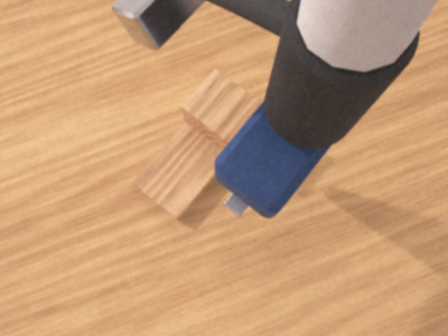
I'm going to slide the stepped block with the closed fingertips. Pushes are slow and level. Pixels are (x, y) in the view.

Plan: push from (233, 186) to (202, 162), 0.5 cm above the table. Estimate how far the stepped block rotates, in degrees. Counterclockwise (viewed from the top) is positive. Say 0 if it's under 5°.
-23
